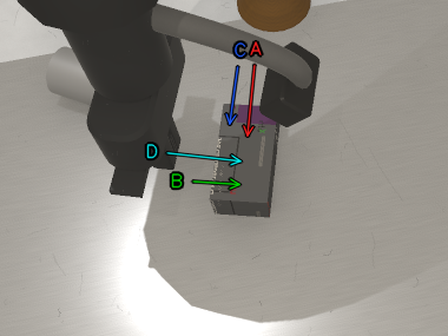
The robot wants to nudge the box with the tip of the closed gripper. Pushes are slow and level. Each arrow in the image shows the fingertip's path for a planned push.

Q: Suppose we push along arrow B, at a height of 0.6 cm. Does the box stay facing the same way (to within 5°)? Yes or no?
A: No
